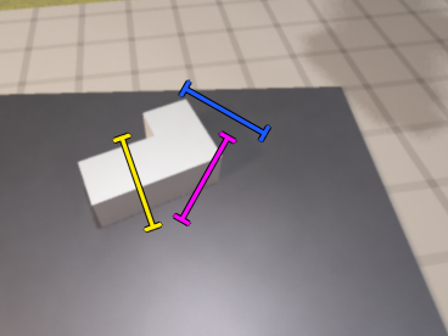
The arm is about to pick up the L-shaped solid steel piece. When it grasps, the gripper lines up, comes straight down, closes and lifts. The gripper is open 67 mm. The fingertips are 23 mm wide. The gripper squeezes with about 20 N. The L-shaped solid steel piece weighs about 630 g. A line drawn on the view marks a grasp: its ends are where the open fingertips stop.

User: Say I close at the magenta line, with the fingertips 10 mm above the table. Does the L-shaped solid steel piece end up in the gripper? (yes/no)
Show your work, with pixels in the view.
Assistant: Open fingertips: (181, 219) and (227, 137)
Way in: clear.
The fingers overlap it by 18 mm from their tips.
They meet a corner or a slope.
That's too steep for friction to hold.
Answer: no
